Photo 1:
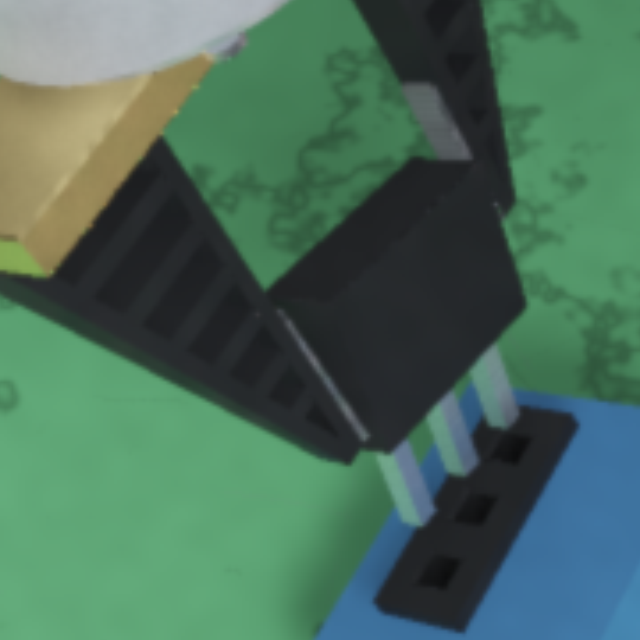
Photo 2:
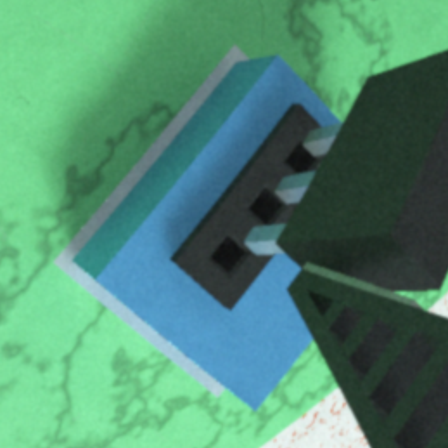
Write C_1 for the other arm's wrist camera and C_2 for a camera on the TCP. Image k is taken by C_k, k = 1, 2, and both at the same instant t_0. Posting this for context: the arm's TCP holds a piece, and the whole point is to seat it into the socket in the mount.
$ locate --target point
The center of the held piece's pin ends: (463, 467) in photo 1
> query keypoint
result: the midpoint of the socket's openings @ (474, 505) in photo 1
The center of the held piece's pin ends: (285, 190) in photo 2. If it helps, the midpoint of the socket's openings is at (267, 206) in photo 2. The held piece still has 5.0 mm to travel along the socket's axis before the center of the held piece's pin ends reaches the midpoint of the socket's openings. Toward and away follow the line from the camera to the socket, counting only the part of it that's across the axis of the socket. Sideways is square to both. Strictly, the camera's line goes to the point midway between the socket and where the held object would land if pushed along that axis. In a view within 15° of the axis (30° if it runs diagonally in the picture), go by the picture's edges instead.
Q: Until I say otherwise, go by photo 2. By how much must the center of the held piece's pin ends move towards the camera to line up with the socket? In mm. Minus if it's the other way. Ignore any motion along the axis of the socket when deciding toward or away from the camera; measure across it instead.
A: 0
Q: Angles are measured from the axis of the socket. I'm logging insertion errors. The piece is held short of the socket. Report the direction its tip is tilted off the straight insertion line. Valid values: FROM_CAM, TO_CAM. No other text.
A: TO_CAM
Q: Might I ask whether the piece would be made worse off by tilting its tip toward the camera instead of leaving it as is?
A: Yes
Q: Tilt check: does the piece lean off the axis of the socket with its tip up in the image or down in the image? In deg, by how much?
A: down, 12.0°
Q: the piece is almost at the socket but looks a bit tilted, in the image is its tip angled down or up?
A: its tip is angled down.
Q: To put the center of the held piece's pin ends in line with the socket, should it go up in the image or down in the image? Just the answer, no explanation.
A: down
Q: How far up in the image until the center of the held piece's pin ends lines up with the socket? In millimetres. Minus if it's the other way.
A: -4
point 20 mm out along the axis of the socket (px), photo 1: (419, 424)
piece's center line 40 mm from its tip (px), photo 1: (380, 245)
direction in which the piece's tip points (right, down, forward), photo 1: [0.25, 0.77, 0.59]
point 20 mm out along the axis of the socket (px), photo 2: (321, 218)
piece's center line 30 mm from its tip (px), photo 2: (399, 170)
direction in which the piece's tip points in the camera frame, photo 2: [-0.36, 0.19, 0.91]
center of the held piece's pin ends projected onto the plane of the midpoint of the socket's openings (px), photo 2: (272, 188)
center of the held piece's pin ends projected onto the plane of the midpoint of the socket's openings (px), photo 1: (476, 486)
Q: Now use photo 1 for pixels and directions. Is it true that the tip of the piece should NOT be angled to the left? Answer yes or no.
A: yes
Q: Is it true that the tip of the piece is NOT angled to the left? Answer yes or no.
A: no
